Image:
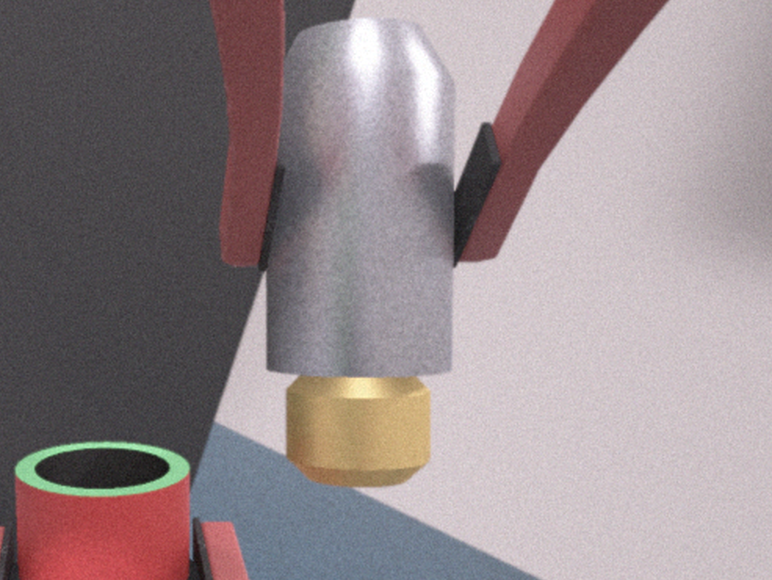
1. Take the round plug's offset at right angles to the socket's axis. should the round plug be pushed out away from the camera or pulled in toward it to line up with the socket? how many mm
pushed out away from the camera, 4.5 mm

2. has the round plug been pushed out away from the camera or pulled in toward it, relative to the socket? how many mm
pulled in toward the camera, 4.5 mm

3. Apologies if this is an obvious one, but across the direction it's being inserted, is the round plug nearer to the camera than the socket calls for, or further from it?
nearer

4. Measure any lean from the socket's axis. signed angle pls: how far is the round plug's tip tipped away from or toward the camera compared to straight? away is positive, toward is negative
-7°

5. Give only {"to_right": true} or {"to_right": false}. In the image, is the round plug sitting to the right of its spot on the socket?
{"to_right": true}
